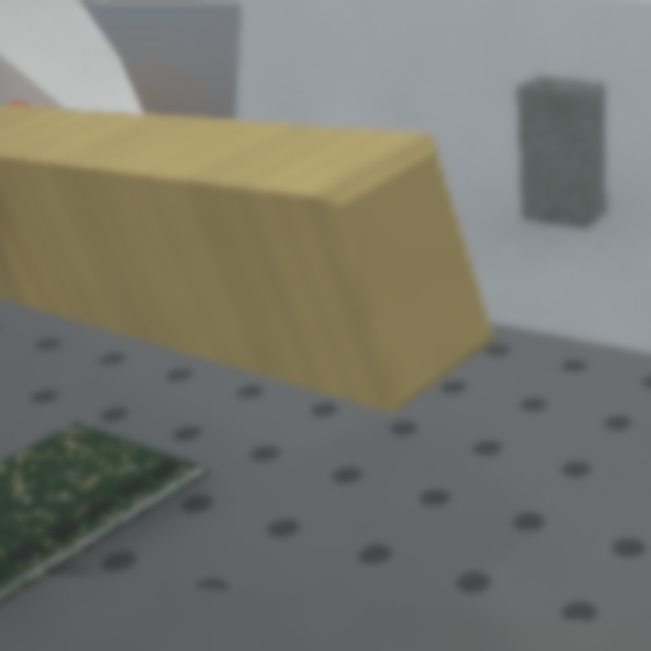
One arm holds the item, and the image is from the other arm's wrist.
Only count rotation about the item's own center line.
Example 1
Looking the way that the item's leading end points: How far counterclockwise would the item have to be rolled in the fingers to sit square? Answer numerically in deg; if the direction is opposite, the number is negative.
19
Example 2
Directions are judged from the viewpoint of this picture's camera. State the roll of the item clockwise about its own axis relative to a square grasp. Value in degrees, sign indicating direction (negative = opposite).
-19
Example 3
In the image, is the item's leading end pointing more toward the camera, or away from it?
toward
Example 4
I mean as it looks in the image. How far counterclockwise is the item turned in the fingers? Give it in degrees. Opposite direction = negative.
19
